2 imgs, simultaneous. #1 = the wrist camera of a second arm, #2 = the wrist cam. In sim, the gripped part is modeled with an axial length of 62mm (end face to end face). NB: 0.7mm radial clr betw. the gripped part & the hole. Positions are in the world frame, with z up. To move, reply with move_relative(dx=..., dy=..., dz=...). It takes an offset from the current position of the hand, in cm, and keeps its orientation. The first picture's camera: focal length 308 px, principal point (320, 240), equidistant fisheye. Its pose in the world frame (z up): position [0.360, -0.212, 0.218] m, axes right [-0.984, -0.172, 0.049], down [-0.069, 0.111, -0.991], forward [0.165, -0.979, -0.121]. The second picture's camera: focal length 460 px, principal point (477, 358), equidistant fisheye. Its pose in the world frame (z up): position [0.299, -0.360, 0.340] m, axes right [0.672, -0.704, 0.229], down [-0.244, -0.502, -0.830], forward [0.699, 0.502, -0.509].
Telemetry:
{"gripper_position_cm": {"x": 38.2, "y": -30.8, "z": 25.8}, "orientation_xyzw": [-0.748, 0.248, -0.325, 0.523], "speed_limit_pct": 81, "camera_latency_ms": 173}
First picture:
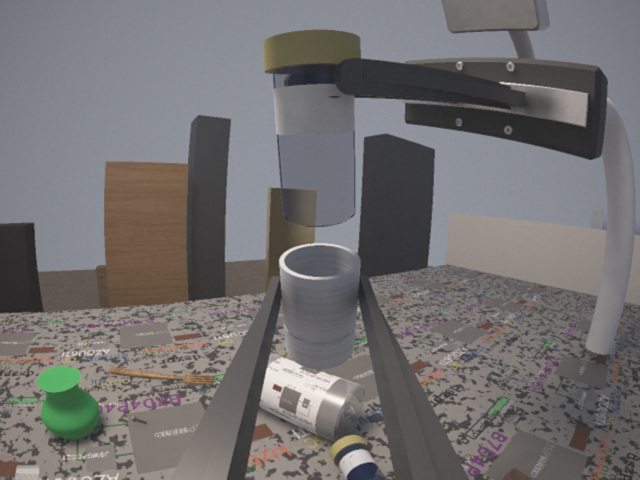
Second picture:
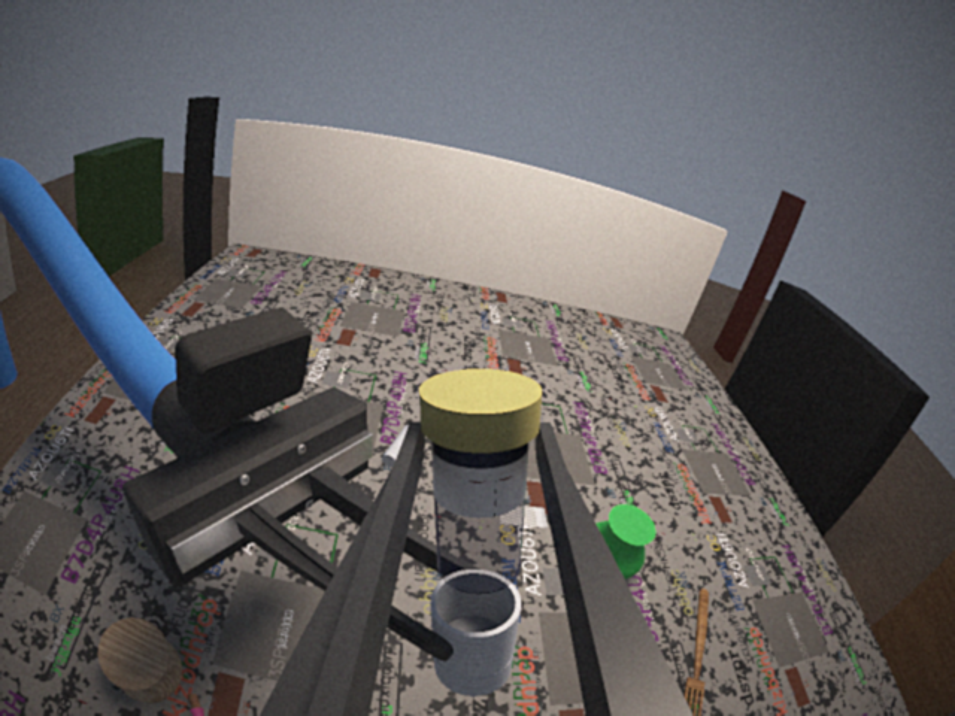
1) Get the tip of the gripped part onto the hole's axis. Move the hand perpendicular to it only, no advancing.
move_relative(dx=0.0, dy=0.1, dz=0.0)
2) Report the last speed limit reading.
81%
